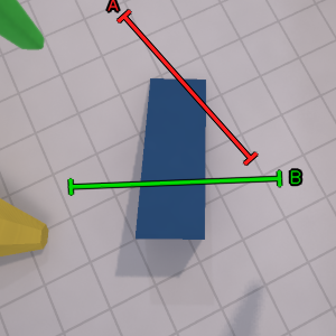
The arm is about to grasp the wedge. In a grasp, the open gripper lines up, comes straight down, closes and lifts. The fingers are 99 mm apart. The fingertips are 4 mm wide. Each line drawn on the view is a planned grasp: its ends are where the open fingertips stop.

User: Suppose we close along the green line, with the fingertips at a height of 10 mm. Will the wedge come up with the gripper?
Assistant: Yes
